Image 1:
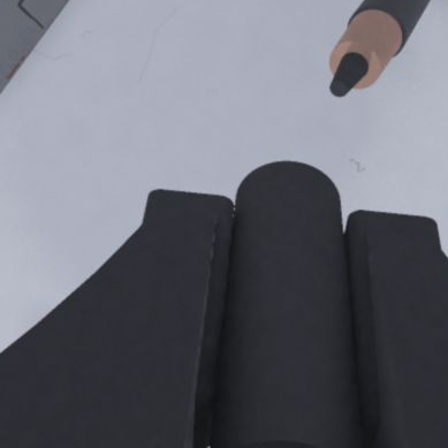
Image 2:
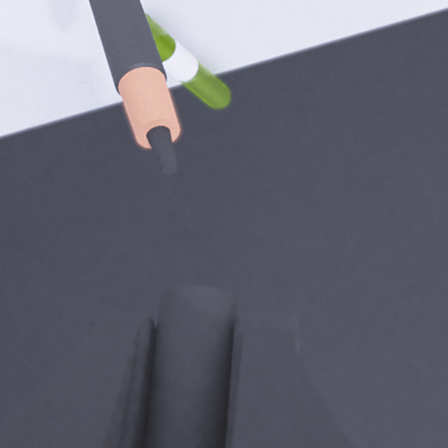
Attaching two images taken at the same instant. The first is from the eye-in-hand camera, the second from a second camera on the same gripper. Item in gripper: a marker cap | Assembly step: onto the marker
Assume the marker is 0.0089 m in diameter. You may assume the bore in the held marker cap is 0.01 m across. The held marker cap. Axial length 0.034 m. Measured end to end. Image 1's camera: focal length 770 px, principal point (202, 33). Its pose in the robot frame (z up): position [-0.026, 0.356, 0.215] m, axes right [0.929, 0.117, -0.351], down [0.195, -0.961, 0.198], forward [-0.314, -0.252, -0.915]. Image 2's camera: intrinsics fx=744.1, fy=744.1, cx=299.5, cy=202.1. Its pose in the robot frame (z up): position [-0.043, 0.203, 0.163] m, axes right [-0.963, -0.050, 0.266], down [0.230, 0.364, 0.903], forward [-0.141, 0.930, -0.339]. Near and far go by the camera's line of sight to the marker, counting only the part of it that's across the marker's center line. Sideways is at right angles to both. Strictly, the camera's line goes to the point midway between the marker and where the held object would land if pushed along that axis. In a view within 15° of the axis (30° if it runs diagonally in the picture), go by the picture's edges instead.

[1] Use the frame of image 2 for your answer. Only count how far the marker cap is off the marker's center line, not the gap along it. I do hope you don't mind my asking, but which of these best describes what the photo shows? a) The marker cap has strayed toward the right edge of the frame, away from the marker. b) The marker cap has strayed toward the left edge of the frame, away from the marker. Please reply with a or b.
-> b
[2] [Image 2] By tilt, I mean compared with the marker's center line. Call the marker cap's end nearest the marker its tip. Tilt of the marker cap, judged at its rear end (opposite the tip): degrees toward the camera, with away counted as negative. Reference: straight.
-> 1.7°
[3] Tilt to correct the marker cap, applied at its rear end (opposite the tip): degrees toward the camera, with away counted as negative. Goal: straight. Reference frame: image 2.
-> -1.7°
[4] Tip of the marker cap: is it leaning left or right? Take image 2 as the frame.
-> Right.
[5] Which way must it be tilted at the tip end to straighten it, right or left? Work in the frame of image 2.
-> left
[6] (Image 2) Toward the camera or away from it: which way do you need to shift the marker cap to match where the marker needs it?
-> Away
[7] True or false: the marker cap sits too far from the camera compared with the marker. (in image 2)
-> False
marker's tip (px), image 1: (338, 88)
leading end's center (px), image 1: (287, 202)
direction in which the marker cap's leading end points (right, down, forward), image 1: [0.10, -0.44, 0.89]
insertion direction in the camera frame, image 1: [0.44, -0.37, 0.82]
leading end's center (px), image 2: (199, 301)
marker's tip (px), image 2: (170, 169)
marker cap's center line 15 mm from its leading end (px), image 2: (191, 396)
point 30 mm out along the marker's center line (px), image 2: (219, 319)
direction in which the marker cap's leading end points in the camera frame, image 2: [0.00, -0.83, 0.55]
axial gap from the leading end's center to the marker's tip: 26.7 mm
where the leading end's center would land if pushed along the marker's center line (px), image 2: (157, 169)
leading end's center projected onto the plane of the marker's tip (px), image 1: (351, 99)
